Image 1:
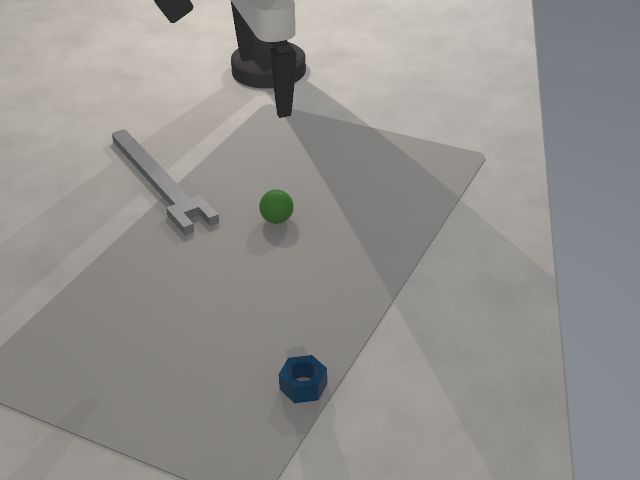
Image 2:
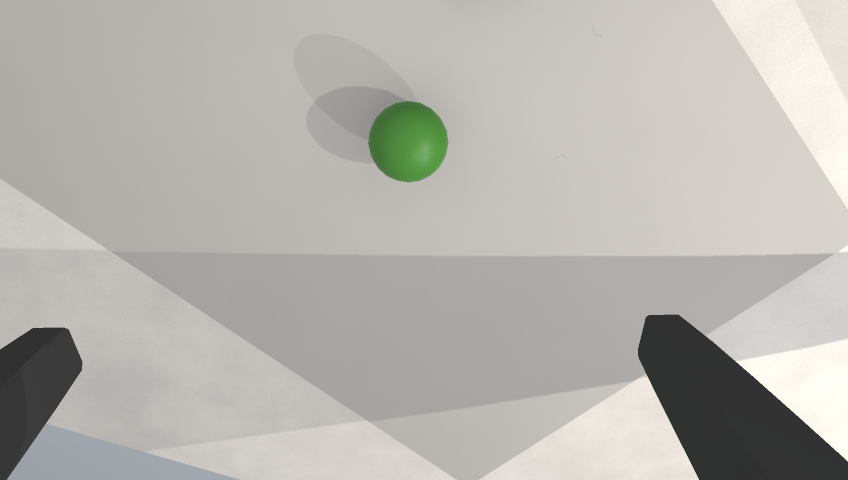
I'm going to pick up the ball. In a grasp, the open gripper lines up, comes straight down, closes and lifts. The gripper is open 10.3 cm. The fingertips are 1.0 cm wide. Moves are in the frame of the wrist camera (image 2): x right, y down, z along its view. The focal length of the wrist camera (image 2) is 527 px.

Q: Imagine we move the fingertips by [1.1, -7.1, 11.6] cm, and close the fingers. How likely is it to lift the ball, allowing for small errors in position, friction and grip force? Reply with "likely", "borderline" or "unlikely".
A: borderline

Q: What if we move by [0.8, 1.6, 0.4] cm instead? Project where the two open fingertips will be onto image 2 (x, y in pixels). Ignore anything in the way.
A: [133, 429] and [677, 416]

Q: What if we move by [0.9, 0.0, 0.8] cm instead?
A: [150, 337] and [671, 326]

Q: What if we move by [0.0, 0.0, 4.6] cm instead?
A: [189, 311] and [571, 303]

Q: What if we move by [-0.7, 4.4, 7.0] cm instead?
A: [200, 442] and [527, 434]

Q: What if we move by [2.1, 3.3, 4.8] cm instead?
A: [271, 430] and [646, 421]
